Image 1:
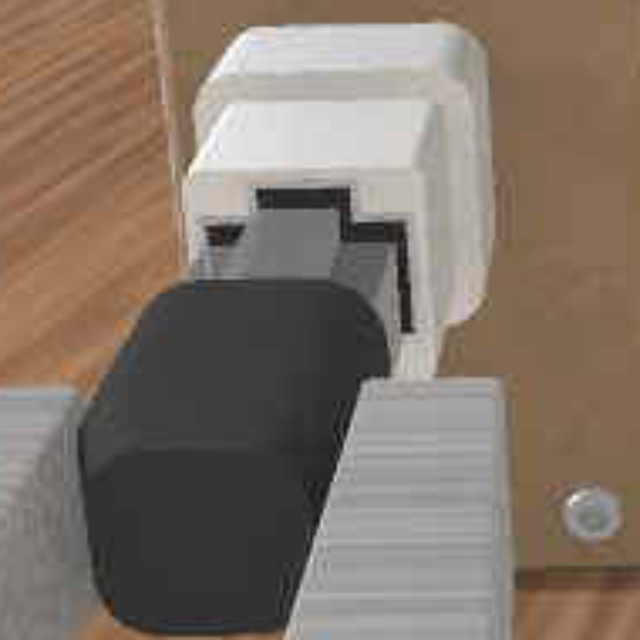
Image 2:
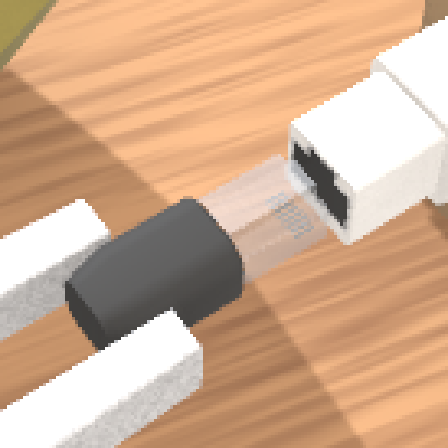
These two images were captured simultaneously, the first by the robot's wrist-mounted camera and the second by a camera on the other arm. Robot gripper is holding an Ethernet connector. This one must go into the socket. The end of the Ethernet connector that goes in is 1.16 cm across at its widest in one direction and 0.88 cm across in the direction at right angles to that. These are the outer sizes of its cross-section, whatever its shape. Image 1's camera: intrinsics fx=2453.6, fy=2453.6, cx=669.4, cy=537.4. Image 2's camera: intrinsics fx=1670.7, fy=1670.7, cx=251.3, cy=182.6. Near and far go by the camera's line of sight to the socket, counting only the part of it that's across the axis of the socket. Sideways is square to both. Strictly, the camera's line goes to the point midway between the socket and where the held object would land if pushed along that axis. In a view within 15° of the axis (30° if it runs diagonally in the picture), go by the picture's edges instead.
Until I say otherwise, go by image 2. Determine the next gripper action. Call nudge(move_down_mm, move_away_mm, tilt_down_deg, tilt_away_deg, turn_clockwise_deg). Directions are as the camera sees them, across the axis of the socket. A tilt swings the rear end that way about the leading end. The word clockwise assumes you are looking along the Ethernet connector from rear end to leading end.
nudge(0.0, 0.0, 0, 0, 0)
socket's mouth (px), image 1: [310, 279]
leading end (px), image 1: [304, 294]
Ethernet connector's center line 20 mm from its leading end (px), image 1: [253, 418]
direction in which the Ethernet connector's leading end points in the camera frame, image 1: [0.00, -0.42, 0.91]
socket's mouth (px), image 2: [319, 184]
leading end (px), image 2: [303, 193]
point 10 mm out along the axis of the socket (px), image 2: [262, 218]
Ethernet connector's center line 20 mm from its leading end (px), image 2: [186, 263]
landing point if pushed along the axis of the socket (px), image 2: [319, 184]
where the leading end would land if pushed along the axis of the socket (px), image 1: [310, 279]
